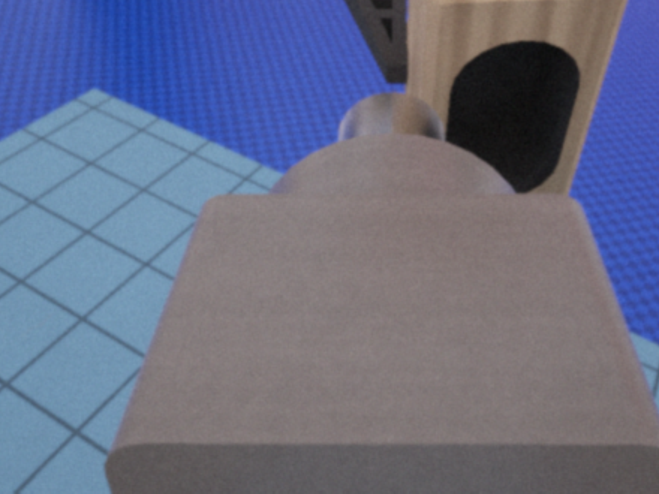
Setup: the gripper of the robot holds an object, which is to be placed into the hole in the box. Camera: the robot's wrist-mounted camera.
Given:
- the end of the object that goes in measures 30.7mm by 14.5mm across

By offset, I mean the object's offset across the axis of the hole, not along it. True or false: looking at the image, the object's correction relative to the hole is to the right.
True
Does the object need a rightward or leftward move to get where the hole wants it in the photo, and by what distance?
Rightward, 18.1 mm
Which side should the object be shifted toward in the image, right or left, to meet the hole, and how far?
Right, 18.1 mm
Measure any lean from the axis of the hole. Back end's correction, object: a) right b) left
a
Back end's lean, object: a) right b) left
b
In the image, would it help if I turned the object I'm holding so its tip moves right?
No
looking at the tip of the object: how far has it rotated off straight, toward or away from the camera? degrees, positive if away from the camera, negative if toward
+16°
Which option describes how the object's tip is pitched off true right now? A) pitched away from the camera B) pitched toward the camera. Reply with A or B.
A
